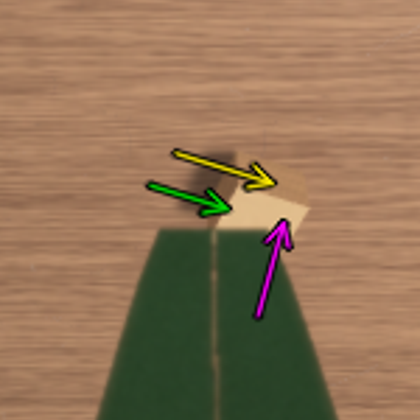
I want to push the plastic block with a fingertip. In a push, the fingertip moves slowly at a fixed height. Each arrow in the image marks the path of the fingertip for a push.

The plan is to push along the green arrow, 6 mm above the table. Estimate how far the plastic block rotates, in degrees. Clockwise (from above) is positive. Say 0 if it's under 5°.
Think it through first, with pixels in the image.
The push goes from (150, 185) to (226, 208).
In the image, it goes mostly right.
The center of mass is at (256, 206). Projected to the push's height, it's at (255, 201).
The push's line passes below the center of mass.
Pushing right, below the center of mass, turns it counterclockwise.
Answer: -23
